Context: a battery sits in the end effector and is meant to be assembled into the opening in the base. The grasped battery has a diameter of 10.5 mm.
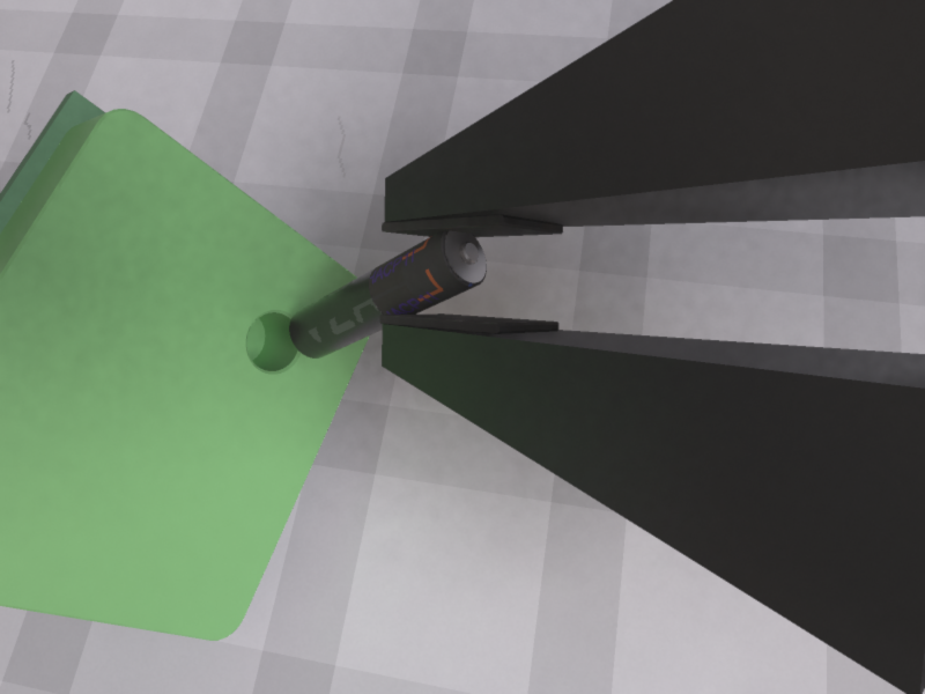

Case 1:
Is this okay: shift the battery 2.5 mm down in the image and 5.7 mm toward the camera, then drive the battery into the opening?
Not yet. Tilt the battery's back end 21° down in the image, pivoting on its leading end. Then make that move, and slide it straight in.
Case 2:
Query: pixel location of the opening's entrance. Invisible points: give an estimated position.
(275, 342)
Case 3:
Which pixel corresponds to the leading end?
(310, 334)
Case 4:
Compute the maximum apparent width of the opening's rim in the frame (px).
59
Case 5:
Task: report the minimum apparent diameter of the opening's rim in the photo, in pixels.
52
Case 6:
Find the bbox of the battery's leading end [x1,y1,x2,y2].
[289, 310, 331, 358]
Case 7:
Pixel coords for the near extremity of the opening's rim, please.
(248, 338)
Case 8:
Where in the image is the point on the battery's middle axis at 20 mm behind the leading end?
(372, 302)
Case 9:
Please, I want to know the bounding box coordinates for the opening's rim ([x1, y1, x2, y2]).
[248, 312, 300, 371]
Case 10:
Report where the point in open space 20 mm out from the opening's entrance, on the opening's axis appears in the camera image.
(336, 350)
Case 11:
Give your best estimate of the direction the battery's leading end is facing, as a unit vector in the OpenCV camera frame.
[-0.71, 0.28, 0.64]
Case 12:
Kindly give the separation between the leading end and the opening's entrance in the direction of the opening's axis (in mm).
3.3
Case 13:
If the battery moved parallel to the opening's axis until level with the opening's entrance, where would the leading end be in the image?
(301, 333)
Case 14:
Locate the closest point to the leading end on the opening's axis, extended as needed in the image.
(284, 343)
